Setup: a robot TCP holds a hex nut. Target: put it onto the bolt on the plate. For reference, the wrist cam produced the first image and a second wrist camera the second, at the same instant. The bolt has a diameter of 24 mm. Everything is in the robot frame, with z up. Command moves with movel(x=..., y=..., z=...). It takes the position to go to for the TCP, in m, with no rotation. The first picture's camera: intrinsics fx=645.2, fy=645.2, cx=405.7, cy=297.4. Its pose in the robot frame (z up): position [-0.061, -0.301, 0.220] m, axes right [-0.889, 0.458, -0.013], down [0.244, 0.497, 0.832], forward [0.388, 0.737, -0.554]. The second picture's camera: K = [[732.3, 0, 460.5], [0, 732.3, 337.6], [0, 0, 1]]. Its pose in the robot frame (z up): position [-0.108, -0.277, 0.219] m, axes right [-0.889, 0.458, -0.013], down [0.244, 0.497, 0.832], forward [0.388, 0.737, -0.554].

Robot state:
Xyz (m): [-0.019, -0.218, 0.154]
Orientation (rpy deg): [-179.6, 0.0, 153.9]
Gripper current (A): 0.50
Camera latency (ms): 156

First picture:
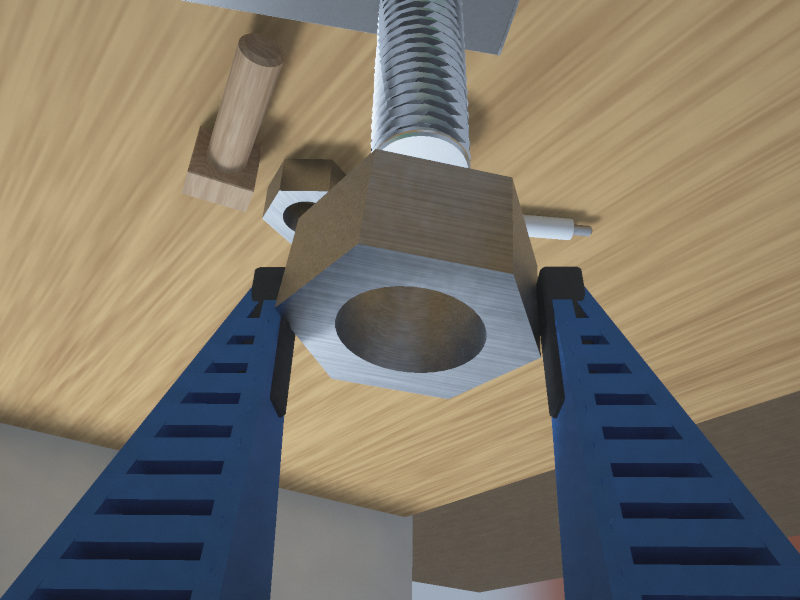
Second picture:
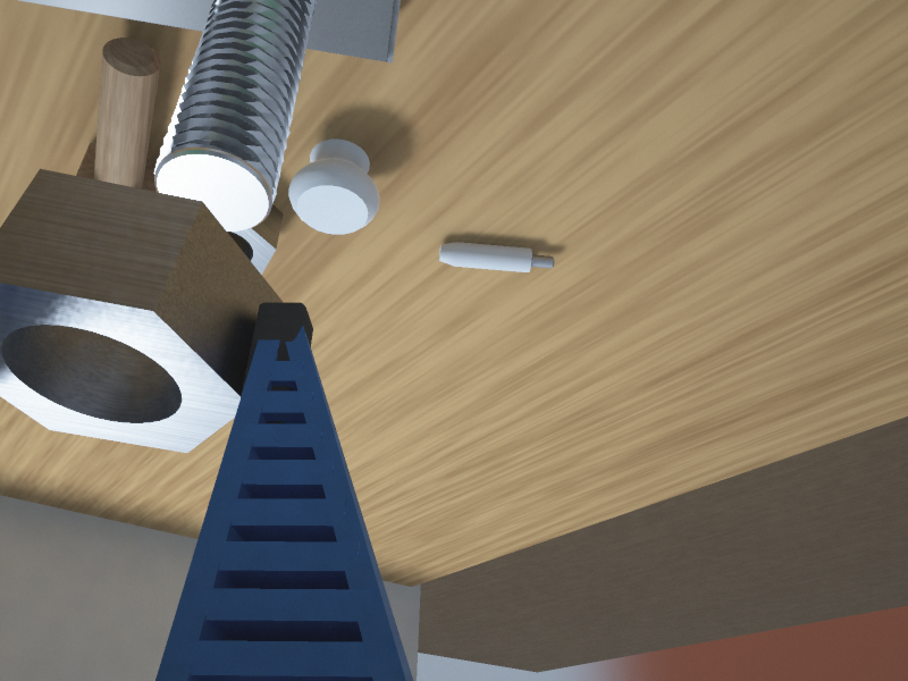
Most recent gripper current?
0.50 A
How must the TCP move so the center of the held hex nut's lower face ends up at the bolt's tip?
movel(x=-0.012, y=-0.204, z=0.122)
